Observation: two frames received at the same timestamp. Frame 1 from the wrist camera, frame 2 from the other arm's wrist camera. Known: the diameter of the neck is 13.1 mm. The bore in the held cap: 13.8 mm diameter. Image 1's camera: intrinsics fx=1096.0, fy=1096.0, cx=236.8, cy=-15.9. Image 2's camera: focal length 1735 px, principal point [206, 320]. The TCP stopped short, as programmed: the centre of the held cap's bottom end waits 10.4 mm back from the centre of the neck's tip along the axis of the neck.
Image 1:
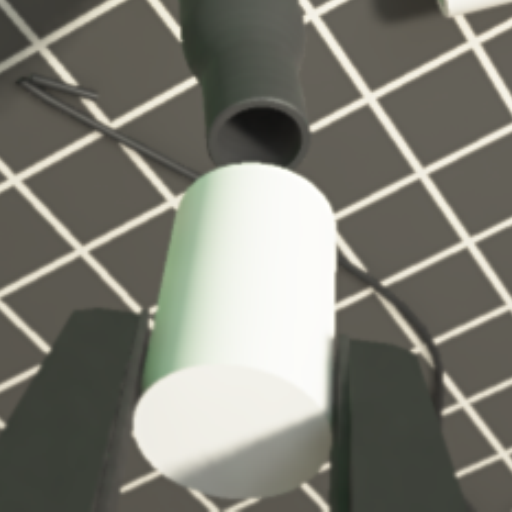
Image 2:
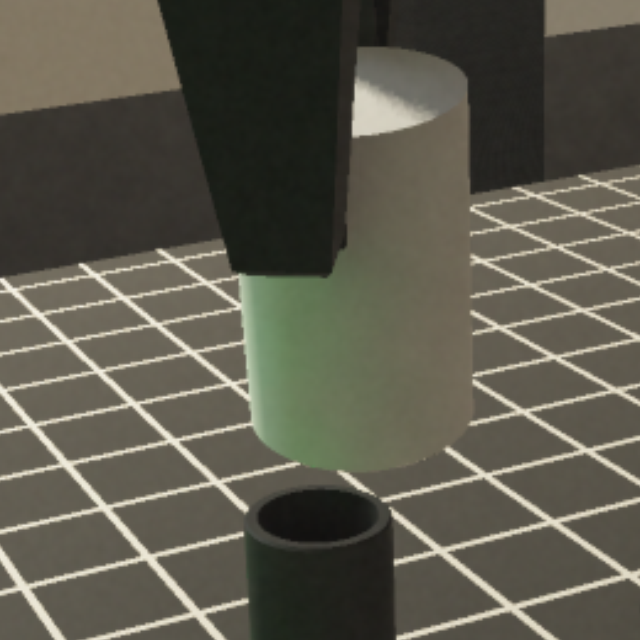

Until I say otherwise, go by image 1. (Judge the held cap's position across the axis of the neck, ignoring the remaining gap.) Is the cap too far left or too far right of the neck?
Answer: left
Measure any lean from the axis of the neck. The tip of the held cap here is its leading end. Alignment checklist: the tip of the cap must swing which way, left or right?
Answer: left
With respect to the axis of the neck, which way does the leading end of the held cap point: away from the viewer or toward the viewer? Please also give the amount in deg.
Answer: away, 1 deg
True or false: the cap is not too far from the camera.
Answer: False
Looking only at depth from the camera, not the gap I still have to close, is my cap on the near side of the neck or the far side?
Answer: It's on the far side.
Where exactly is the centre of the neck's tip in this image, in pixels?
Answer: [259, 141]
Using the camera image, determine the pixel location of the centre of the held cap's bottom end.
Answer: [255, 225]
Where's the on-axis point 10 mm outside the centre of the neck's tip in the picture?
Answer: [267, 195]
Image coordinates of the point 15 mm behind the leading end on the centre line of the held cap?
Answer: [244, 321]
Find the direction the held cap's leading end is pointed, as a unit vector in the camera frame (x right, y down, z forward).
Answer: [0.09, -0.48, 0.87]
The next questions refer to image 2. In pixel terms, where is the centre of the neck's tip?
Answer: [317, 515]
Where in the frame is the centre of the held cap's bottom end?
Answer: [361, 412]
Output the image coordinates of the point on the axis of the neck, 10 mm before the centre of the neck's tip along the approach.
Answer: [313, 409]
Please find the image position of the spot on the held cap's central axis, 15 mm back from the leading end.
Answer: [353, 253]
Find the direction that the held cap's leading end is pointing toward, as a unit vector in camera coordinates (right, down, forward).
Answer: [0.09, 0.87, 0.48]
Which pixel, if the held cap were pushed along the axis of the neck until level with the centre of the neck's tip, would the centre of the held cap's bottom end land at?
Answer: [365, 523]
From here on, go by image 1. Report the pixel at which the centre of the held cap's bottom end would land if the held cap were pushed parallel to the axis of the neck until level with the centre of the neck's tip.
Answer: [247, 169]
